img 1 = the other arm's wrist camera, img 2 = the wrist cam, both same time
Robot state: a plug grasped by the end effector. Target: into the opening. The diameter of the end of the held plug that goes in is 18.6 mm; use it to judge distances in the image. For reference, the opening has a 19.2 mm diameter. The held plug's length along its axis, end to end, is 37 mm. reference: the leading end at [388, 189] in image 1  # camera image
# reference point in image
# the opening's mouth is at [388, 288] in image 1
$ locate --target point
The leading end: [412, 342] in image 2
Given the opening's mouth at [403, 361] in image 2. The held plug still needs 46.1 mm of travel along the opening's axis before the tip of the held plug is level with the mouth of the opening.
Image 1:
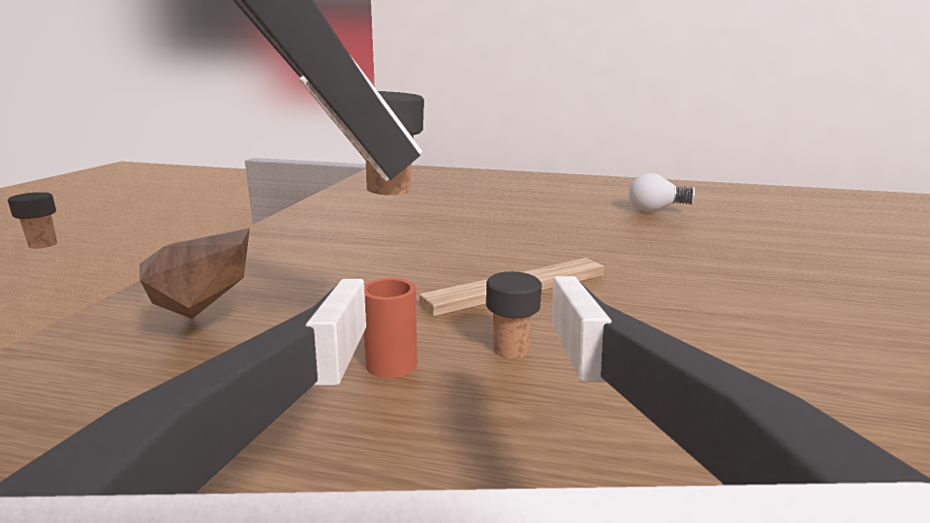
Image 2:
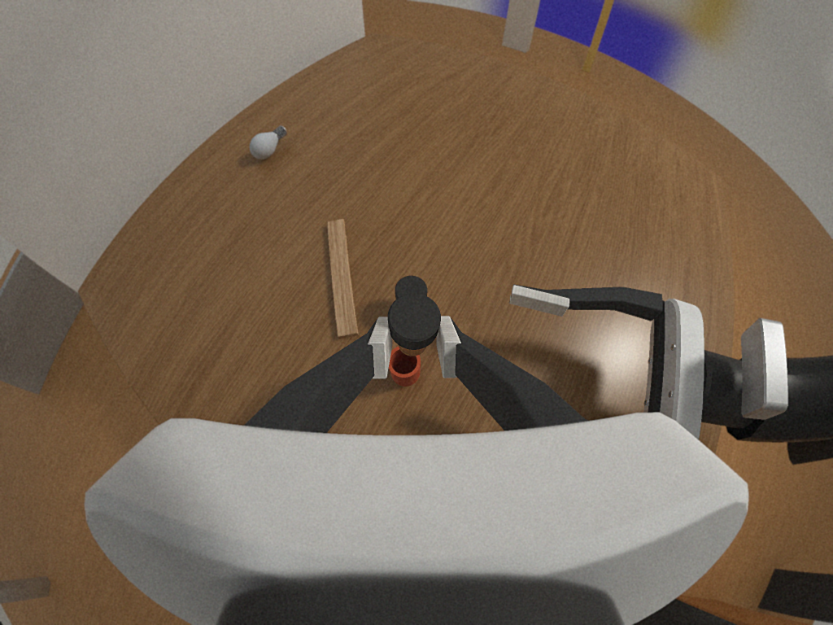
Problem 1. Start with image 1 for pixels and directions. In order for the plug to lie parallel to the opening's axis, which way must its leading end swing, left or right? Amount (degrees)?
3 deg right
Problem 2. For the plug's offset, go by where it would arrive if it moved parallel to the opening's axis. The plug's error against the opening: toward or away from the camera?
Toward
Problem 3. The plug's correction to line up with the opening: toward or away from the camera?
Away
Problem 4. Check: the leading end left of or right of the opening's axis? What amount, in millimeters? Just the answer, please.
1.3 mm right
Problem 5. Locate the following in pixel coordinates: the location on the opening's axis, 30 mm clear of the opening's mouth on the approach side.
[386, 223]
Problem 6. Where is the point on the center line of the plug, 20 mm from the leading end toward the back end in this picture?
[389, 139]
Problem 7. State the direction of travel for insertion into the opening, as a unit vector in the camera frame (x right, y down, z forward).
[-0.01, 0.94, 0.35]
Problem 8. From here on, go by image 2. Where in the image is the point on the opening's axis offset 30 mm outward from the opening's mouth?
[402, 349]
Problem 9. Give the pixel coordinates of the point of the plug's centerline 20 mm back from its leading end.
[413, 329]
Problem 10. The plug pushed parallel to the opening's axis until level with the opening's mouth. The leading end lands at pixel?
[413, 361]
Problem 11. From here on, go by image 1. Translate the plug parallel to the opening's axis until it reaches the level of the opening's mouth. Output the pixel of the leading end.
[392, 294]
